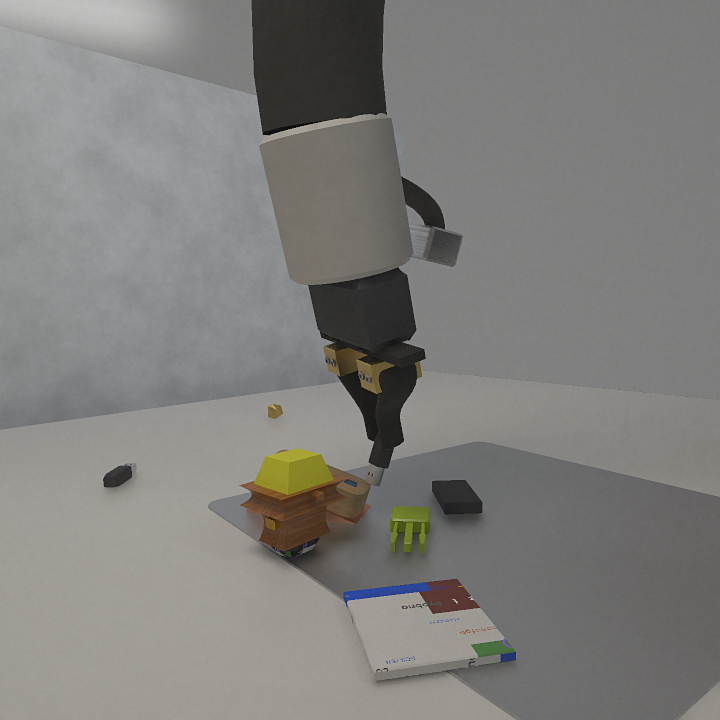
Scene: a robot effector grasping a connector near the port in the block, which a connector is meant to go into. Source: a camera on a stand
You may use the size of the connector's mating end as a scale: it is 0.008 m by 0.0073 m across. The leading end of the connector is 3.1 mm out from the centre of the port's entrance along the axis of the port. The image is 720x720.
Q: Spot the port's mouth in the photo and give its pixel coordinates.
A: (351, 482)

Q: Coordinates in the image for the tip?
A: (372, 484)

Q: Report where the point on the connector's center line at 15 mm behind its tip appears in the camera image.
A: (379, 460)

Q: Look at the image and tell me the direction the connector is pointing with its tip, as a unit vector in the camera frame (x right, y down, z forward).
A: [-0.28, 0.96, -0.04]

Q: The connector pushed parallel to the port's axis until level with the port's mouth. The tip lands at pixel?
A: (371, 488)

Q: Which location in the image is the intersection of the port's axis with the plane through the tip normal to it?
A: (352, 478)

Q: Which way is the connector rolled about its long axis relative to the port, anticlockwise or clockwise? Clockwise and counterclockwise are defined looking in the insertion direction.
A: clockwise

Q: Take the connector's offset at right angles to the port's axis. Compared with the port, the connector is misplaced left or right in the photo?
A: Right

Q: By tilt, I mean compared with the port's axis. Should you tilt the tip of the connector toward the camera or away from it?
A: away

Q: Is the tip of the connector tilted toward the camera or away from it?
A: toward

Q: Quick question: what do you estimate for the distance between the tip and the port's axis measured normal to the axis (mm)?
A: 13 mm
